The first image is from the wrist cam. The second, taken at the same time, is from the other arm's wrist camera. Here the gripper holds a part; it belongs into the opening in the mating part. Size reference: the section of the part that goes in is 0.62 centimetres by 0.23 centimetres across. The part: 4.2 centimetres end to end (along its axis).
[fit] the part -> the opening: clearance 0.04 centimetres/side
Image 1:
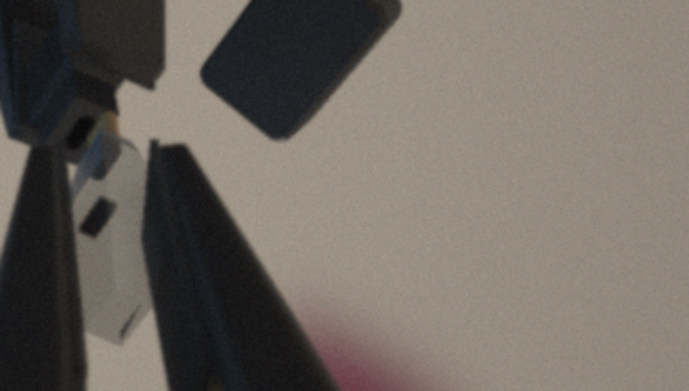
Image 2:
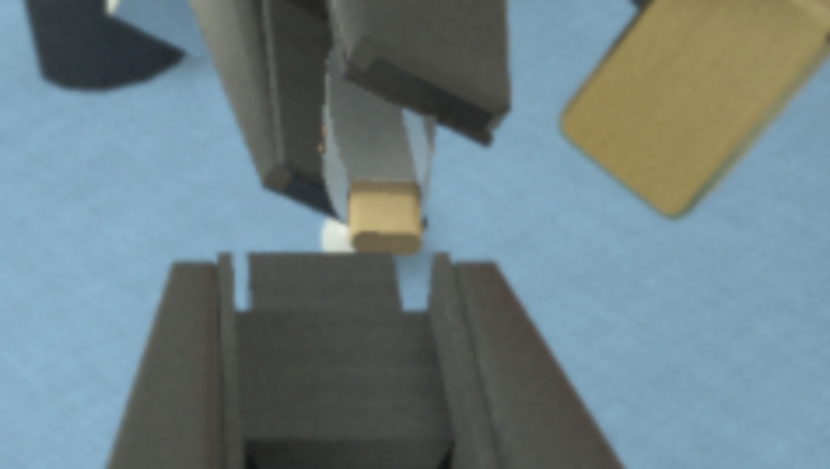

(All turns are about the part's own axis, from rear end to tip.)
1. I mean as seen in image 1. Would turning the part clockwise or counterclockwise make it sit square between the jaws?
counterclockwise
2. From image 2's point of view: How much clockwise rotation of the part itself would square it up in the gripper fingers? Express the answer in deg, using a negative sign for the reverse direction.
+28.6
